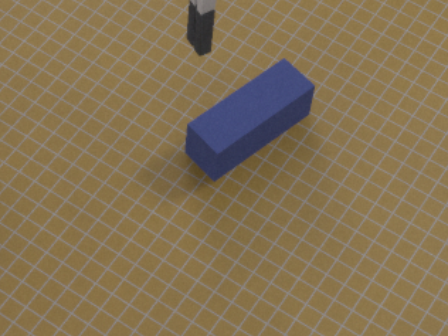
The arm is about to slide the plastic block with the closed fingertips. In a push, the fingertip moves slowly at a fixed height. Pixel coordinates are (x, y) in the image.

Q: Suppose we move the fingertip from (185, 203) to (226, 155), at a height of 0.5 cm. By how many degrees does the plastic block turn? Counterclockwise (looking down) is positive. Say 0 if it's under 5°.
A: 0
